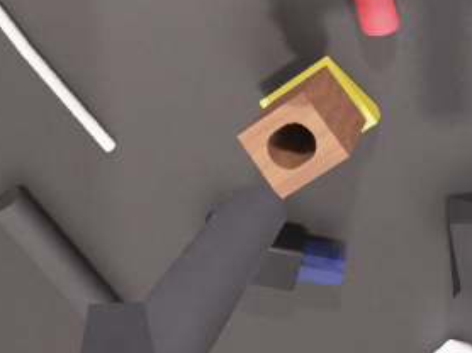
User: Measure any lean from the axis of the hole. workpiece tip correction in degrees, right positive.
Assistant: 2

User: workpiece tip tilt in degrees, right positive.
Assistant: -2

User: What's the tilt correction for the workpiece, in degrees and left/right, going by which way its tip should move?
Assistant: 2° right

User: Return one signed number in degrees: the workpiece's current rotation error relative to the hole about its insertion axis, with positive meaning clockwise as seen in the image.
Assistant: 37

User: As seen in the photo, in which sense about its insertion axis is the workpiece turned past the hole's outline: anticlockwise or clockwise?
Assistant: clockwise

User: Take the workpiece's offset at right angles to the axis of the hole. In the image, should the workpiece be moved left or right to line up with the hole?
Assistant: Left

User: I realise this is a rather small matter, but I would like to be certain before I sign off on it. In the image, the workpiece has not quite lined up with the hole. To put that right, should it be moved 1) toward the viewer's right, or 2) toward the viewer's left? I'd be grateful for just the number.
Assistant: 2

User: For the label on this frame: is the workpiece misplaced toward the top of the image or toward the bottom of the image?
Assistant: Top

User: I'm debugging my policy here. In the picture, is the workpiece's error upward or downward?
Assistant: Upward

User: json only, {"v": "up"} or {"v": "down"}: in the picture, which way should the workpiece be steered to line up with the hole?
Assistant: {"v": "down"}

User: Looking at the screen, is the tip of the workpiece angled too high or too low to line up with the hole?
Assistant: Too low

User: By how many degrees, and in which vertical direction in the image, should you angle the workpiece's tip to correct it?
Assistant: 2° up
